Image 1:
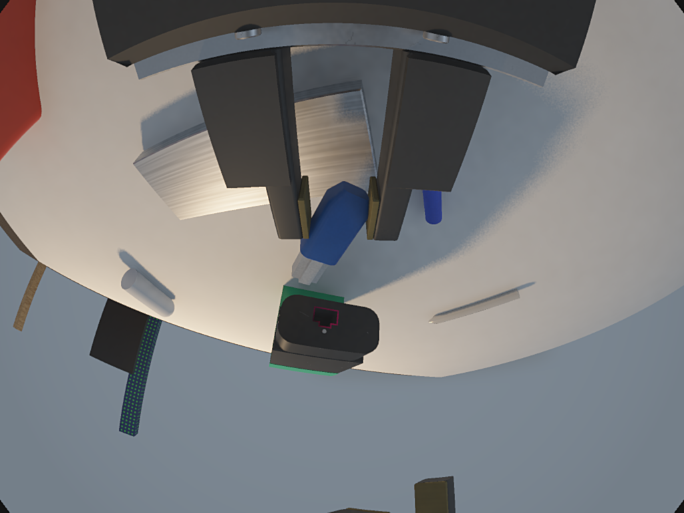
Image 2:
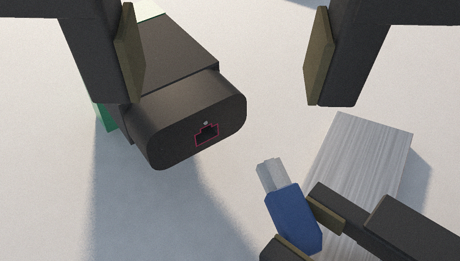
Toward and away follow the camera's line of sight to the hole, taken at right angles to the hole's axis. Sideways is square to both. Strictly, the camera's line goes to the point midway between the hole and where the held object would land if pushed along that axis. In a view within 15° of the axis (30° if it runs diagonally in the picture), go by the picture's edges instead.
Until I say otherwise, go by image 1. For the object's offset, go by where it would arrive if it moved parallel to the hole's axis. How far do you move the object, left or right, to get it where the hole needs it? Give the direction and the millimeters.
18.5 mm right

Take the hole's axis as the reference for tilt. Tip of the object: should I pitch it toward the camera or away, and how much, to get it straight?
Away, 20.4°

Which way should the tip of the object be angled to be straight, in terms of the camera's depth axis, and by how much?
Away from the camera, 20.4°

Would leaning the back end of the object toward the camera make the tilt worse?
No

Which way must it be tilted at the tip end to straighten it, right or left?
right

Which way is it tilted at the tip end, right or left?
left

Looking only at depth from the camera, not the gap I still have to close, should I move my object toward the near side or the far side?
Toward the near side.
